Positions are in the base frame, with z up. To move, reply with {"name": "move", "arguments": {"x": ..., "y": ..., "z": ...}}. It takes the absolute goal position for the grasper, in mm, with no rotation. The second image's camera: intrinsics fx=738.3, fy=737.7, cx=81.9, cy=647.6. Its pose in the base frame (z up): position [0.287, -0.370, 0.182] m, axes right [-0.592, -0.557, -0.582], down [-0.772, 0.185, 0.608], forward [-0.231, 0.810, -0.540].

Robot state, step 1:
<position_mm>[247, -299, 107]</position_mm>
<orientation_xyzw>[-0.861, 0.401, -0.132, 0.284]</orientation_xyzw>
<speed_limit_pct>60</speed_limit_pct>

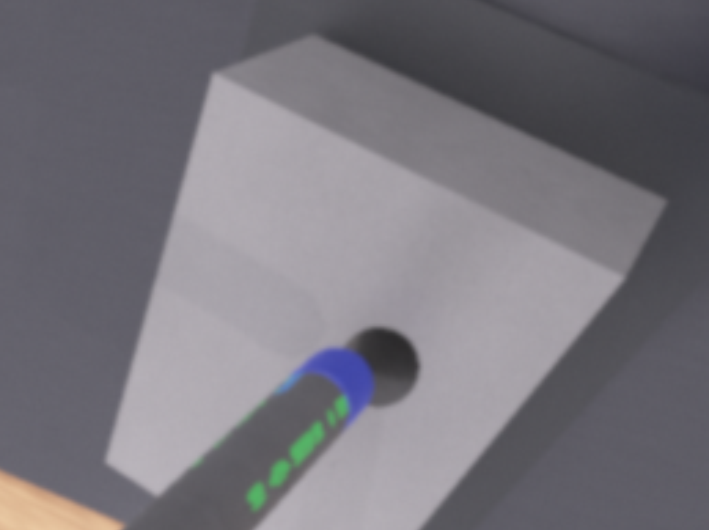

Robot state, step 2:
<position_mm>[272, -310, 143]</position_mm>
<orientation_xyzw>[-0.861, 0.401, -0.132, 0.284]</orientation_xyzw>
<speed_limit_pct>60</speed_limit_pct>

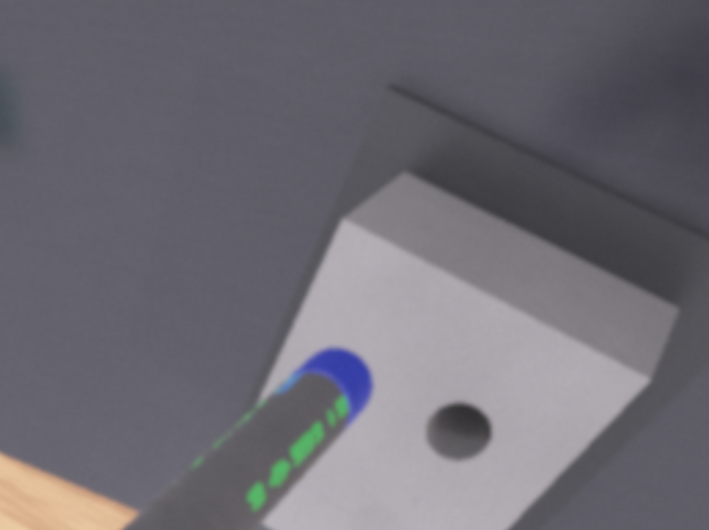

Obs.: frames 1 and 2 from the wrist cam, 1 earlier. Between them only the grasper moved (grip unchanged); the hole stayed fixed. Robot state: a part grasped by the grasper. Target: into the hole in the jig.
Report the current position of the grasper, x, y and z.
[272, -310, 143]
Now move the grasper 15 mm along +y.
{"name": "move", "arguments": {"x": 272, "y": -295, "z": 143}}
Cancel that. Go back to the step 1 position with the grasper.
{"name": "move", "arguments": {"x": 247, "y": -299, "z": 107}}
